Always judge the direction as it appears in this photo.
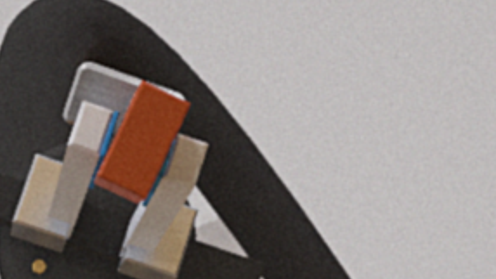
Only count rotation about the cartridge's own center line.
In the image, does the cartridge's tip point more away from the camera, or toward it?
toward
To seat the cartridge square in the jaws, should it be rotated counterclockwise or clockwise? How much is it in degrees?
counterclockwise, 6°
